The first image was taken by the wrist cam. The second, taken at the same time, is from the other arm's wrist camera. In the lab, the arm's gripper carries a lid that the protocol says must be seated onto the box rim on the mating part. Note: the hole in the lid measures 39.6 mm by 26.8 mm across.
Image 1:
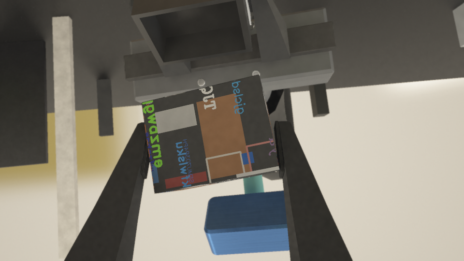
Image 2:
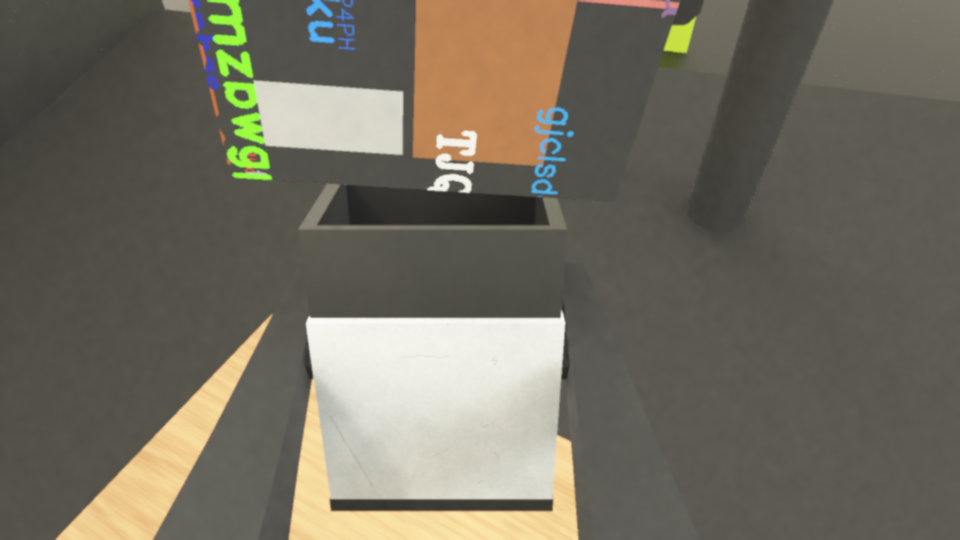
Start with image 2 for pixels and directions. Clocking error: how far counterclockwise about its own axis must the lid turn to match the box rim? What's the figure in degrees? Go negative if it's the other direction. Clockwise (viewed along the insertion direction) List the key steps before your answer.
Across its leading end, its midline runs from [260, 102] to [596, 126]
Matched to the box rim, that would run from [261, 100] to [597, 129]
So it's rolled about 1° counterclockwise
So: -1
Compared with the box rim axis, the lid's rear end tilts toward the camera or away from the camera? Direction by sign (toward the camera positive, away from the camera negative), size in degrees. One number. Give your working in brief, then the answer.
If it were straight, the lid would be seen about 77° from end-on
It's seen about 56° from end-on
Its rear end leans 77 - 56 = 21° toward the camera, so its leading end points away from the camera
So: 21
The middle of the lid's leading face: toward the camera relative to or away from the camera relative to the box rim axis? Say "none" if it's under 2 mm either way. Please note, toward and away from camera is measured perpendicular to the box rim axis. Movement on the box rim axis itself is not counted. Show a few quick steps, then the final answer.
Image 2: leading end at [431, 114], box rim at [437, 198]
Image 1: leading end at [208, 98], box rim at [195, 34]
Let g be the gap along the axis, d the offset away from image 2's camera, and s the offset to the right in image 2
s ≈ -0.5 mm
In image 2 it looks 10.6 mm out along the axis: 0.94 g + 0.34 d = 10.6
In image 1 it looks 23.7 mm out along the axis: 0.68 g - 0.68 d - 0.27 s = 23.7
Solving: g = 17.5 mm, d = -17.2 mm
So: toward
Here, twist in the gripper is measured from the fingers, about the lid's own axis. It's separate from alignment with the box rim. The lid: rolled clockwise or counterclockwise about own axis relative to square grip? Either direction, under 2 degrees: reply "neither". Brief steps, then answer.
Across its leading end, its midline runs from [260, 102] to [596, 126]
Square in the fingers, that would run from [269, 86] to [597, 143]
So it's rolled about 10° counterclockwise
So: counterclockwise
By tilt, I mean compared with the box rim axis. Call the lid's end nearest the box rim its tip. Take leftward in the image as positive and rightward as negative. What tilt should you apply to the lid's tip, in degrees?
-4°
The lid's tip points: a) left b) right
a
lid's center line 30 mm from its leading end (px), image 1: [222, 174]
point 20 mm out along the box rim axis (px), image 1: [194, 76]
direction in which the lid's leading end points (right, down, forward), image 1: [-0.18, -0.97, 0.16]
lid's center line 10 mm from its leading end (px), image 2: [435, 41]
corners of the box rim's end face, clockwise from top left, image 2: [333, 173], [549, 173], [567, 229], [298, 229]
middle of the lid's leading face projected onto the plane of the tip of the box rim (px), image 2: [435, 240]
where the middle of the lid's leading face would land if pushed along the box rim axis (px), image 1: [208, 65]
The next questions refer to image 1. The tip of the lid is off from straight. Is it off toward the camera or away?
toward
